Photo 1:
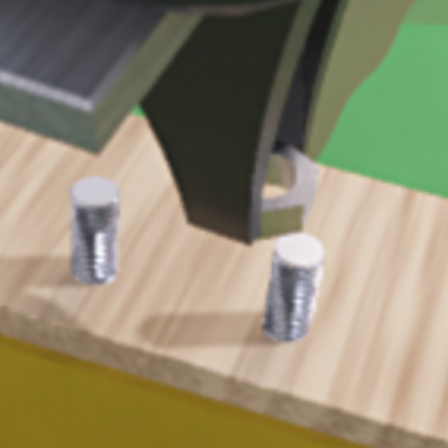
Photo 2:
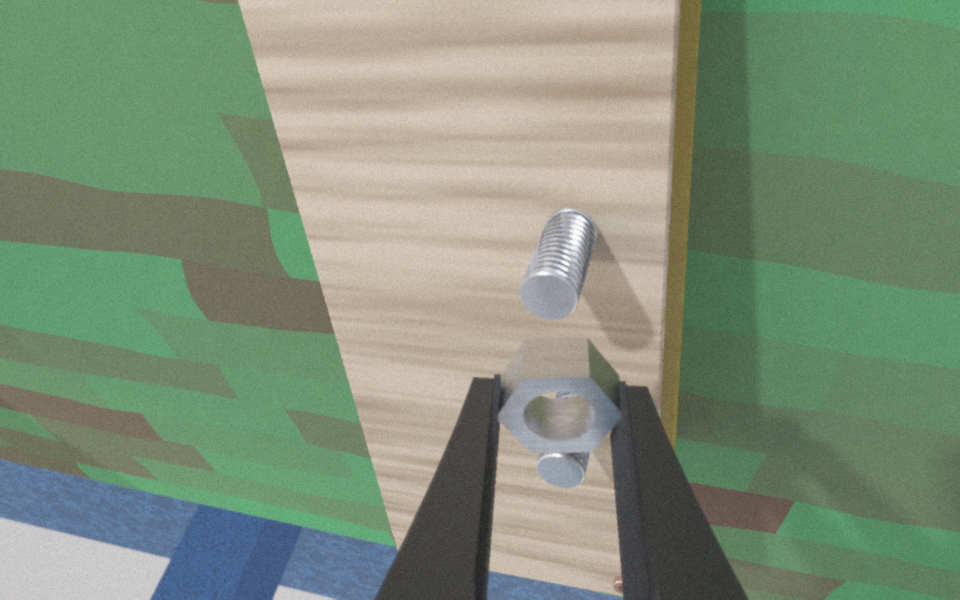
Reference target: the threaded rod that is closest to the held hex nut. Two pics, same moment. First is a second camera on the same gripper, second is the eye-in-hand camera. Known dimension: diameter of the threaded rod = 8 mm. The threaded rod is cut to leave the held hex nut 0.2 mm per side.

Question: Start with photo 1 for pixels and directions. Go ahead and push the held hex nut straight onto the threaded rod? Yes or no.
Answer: No. Tilt the held hex nut's rear end 5 deg right and 11 deg to the far side, pivoting on its leading end. Shift the held hex nut 5.8 mm right and 1.9 mm to the far side. Then guide it straight on.
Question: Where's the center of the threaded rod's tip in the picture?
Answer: [299, 248]
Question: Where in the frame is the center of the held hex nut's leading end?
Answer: [267, 206]
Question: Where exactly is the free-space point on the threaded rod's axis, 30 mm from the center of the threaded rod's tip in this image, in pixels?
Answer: [329, 83]
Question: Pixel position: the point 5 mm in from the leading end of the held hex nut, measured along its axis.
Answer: [267, 183]
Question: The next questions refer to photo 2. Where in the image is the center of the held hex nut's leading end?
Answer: [558, 375]
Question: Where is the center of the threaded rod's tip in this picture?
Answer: [547, 297]
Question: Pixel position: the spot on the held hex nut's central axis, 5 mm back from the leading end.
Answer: [558, 405]
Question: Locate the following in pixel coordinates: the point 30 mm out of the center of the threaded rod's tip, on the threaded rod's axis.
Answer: [484, 475]
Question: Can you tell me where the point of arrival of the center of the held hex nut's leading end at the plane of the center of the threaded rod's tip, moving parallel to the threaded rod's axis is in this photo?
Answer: [571, 332]
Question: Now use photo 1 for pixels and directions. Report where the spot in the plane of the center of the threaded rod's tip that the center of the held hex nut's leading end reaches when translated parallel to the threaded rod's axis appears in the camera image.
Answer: [260, 250]
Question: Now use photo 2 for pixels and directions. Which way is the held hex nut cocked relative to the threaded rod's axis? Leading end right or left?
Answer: Left
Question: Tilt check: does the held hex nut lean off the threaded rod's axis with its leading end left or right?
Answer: Left
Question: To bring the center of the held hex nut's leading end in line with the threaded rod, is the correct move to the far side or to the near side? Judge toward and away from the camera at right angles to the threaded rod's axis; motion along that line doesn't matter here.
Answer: Near side
